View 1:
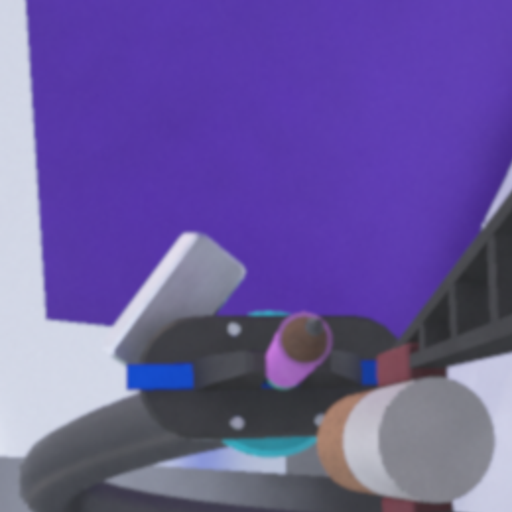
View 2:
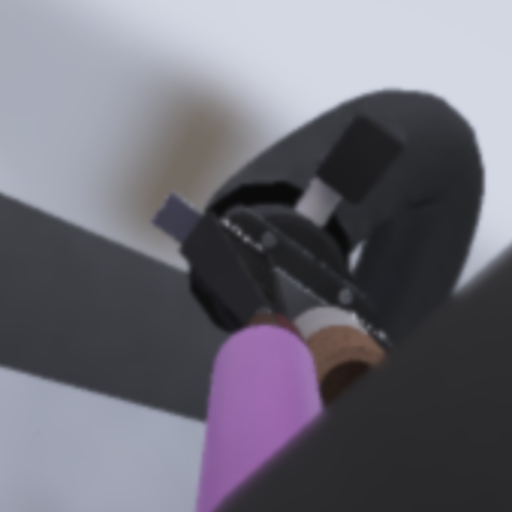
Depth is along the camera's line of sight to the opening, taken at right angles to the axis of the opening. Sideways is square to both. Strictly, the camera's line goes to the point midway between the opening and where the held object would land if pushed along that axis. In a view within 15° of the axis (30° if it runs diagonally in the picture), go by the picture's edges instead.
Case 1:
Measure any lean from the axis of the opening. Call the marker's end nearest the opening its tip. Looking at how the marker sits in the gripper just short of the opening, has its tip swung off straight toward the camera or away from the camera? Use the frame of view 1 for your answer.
Its tip has swung 6° toward the camera.
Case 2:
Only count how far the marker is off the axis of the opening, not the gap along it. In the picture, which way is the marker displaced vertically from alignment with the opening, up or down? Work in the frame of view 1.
Up
